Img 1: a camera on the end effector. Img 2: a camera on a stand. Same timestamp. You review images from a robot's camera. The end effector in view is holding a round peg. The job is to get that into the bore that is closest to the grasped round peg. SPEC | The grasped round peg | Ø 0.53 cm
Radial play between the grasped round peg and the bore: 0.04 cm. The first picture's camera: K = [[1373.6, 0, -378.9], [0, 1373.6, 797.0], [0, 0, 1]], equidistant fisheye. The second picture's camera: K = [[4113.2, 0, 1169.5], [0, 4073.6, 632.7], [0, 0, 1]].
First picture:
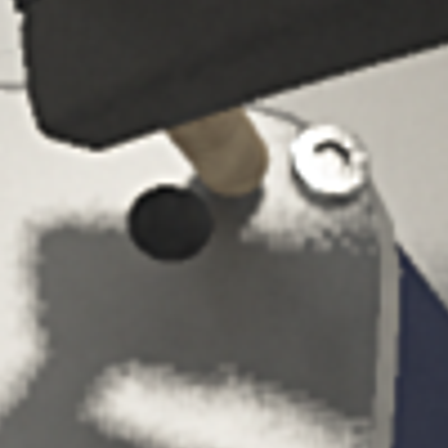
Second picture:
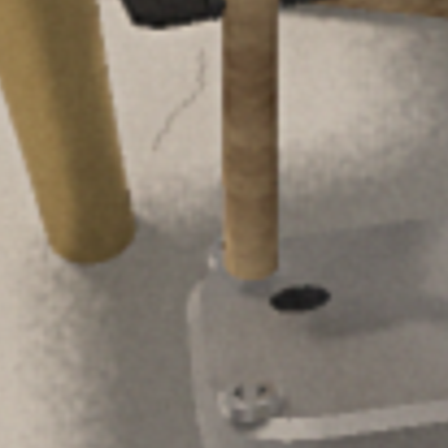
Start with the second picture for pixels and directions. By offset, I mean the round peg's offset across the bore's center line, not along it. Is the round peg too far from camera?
Yes
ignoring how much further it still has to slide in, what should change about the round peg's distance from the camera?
make it closer
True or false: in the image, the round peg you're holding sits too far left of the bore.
True
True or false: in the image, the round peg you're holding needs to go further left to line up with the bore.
False
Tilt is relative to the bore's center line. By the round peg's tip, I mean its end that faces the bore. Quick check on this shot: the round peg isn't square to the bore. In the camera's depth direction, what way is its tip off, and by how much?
Away from the camera, 15°
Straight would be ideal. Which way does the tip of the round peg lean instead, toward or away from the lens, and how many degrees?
Away from the lens, 15°
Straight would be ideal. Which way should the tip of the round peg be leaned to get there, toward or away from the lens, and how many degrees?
Toward the lens, 15°
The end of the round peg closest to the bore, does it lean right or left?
It leans left.
